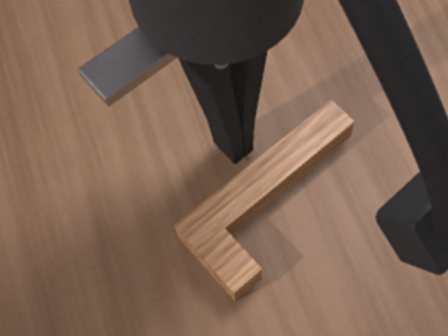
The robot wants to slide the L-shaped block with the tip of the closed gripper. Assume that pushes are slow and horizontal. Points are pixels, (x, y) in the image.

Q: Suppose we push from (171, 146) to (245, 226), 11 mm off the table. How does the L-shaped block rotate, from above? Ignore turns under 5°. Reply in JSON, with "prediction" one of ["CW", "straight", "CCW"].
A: {"prediction": "CCW"}
